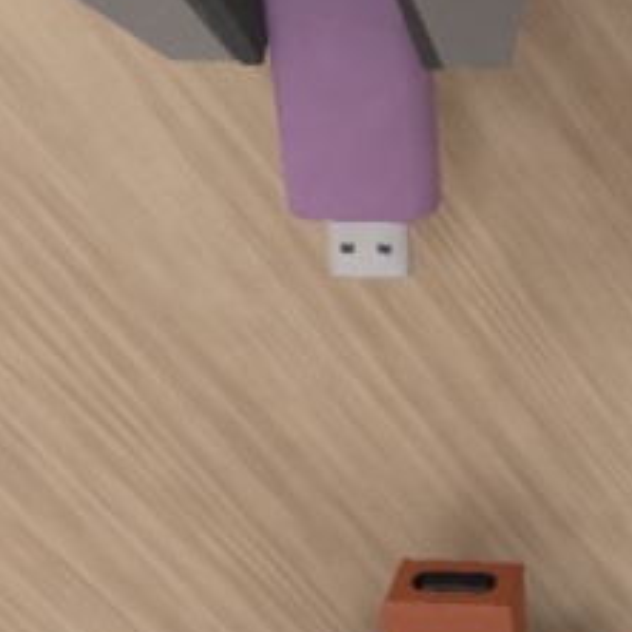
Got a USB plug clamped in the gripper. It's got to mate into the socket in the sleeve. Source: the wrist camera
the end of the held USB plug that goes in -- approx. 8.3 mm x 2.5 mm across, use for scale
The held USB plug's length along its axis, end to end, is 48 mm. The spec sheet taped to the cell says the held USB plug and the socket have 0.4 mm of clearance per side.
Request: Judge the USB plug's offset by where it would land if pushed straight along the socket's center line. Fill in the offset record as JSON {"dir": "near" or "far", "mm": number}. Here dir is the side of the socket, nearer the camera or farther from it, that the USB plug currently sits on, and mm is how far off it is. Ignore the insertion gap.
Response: {"dir": "far", "mm": 9.1}
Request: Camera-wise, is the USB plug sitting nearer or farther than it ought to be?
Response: farther
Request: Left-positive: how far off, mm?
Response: 5.8 mm
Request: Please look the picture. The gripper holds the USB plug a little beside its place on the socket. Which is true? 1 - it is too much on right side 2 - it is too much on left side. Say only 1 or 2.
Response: 2
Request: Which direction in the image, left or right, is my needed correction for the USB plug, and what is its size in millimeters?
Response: Right, 5.8 mm
